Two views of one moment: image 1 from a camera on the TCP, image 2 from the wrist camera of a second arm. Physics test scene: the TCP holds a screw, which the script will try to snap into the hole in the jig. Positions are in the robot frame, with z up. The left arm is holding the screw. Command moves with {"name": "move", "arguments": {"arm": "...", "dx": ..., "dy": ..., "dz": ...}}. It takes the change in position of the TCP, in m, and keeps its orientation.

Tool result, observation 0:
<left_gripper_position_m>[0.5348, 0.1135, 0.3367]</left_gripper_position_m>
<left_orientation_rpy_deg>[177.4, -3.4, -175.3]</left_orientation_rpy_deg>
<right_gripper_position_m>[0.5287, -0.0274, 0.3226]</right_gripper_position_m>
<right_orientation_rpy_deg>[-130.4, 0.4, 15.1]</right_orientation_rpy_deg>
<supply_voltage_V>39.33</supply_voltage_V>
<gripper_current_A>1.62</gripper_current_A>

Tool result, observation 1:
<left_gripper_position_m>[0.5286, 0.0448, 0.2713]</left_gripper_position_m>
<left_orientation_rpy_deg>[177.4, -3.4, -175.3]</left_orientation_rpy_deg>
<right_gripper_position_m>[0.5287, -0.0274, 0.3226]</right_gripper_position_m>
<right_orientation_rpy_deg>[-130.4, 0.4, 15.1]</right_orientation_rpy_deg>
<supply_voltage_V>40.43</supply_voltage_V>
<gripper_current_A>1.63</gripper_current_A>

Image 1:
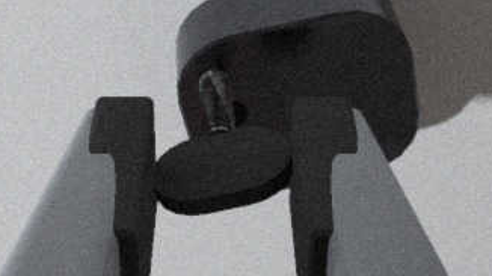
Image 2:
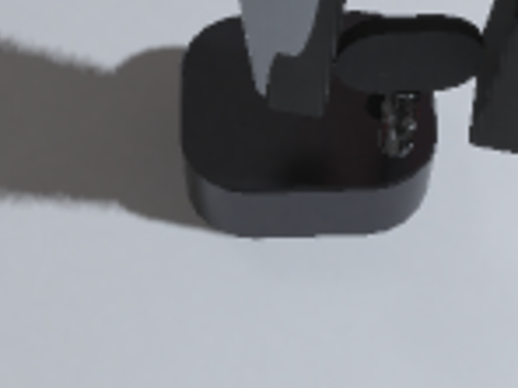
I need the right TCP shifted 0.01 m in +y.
{"name": "move", "arguments": {"arm": "right", "dx": 0.0000, "dy": 0.0100, "dz": 0.0000}}

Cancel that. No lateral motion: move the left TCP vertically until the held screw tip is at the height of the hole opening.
{"name": "move", "arguments": {"arm": "left", "dx": 0.0000, "dy": 0.0000, "dz": -0.0001}}
